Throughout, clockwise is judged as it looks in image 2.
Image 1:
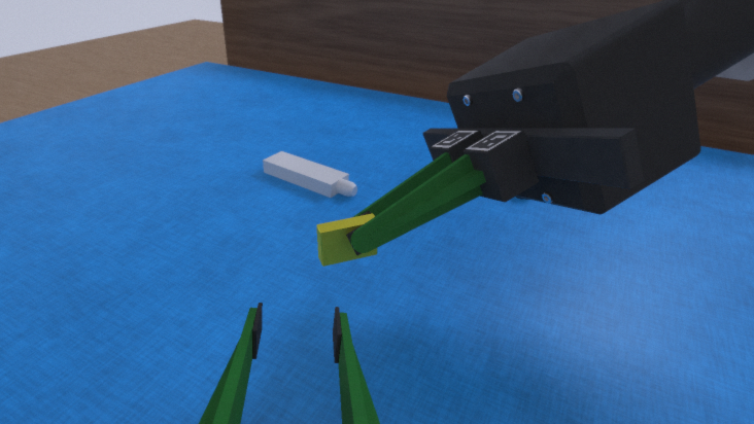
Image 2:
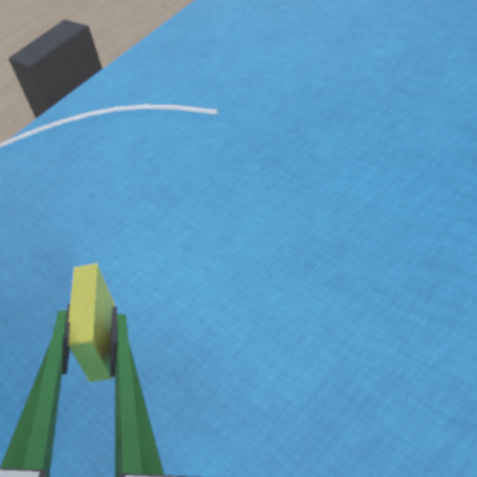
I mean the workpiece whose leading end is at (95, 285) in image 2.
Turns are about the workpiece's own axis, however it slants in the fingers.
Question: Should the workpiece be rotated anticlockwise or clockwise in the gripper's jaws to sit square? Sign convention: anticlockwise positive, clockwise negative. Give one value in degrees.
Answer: -19.6
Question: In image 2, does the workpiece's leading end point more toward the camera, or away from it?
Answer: away
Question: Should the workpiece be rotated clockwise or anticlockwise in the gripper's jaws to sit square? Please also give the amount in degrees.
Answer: 19.6° clockwise
